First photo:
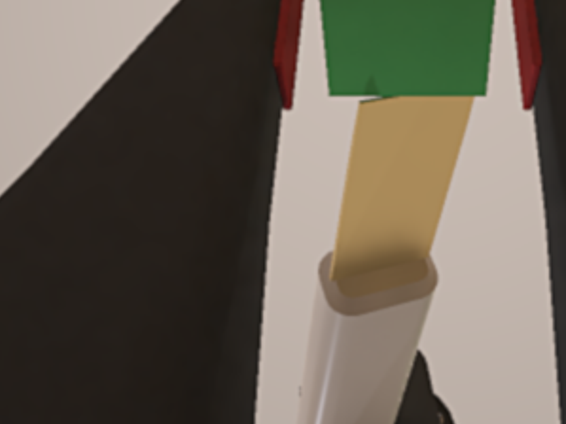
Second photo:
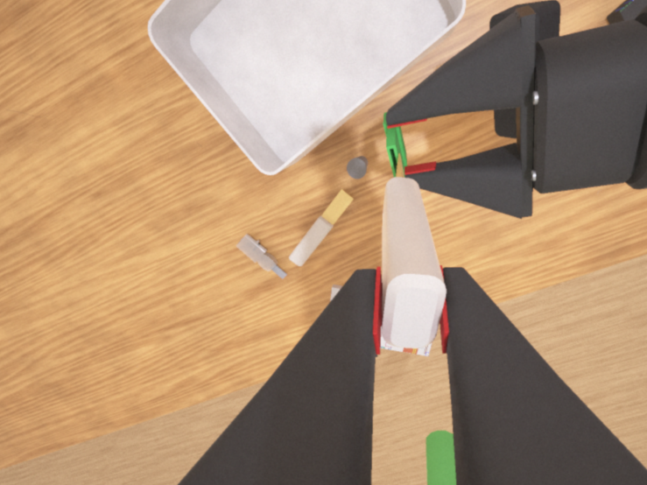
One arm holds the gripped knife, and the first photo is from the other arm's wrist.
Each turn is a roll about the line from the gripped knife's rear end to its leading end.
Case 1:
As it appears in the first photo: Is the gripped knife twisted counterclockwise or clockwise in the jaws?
counterclockwise
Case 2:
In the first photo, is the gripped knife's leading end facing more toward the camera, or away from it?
toward
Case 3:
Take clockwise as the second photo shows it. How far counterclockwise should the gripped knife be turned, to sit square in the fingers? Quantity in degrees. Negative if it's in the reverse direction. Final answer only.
+8.8
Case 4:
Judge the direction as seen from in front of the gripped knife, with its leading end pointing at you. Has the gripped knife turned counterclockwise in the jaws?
yes
